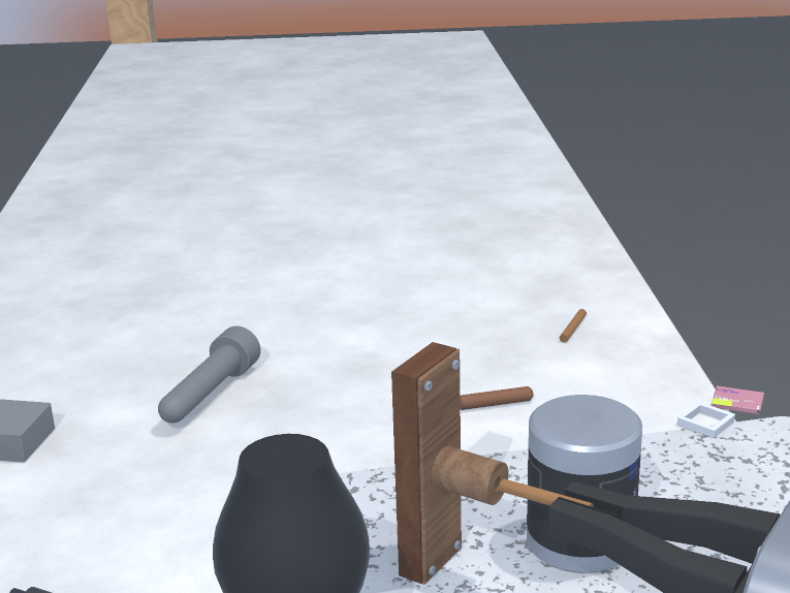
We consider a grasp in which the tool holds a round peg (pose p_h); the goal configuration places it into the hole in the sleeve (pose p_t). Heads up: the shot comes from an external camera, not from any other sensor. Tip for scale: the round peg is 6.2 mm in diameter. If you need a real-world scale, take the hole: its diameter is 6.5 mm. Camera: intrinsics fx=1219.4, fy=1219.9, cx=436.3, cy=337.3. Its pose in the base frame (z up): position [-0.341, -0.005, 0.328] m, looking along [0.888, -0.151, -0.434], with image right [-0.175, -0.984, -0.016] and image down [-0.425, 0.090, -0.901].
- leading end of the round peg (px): (502, 485)
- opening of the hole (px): (497, 483)
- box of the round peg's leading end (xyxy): [499, 478, 506, 491]
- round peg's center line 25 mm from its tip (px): (550, 498)
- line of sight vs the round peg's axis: 64°
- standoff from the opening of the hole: 3 mm
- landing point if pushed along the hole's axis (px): (498, 483)

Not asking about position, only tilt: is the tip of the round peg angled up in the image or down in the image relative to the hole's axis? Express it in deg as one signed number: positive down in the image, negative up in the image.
+1

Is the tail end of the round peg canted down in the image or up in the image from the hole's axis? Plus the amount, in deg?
up, 1°

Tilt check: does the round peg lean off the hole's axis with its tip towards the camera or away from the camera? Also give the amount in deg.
away, 2°

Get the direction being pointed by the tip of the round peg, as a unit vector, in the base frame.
[0.68, 0.73, -0.04]

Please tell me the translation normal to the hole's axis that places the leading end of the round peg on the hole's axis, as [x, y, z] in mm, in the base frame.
[0.0, 0.0, 0.0]
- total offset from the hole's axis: 0 mm
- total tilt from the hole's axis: 3°
